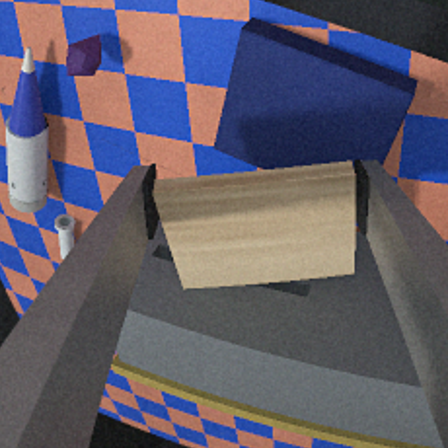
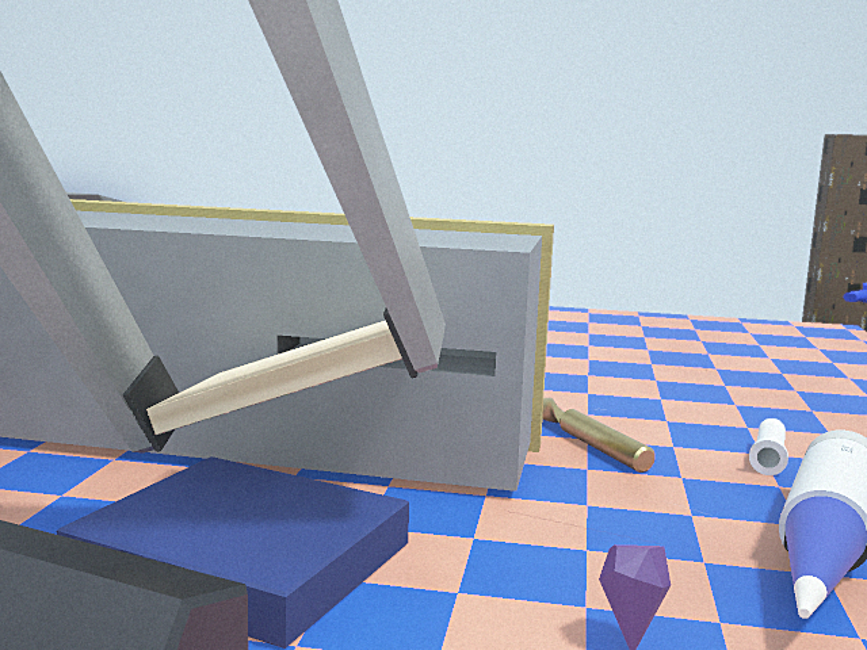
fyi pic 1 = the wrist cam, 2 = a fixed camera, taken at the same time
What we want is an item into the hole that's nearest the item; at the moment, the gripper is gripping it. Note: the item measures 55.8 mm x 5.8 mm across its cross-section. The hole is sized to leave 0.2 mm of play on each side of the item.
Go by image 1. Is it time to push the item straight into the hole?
Not yet. Swing the item's tail end 5° to the right and 3° away from the viewer, pivoting on its leading end. Turn it 21° clockwise, as seen from its tail end. Move the item 12.9 mm to the left and 6.0 mm away from the viewer. Then slide it straight in.
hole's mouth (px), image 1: [228, 270]
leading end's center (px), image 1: [268, 276]
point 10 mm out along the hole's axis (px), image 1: [227, 250]
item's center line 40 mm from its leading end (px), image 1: [254, 187]
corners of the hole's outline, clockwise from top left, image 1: [159, 244], [311, 283], [306, 297], [151, 255]
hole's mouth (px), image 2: [384, 355]
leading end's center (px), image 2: [325, 351]
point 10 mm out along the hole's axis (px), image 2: [373, 365]
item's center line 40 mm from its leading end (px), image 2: [279, 380]
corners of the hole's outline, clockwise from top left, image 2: [277, 335], [496, 352], [495, 376], [277, 358]
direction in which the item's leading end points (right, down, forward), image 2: [0.12, -0.12, 0.99]
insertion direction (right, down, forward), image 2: [0.19, -0.20, 0.96]
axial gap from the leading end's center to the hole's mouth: 2.9 mm
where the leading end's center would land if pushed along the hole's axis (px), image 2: [329, 348]
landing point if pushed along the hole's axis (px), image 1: [268, 282]
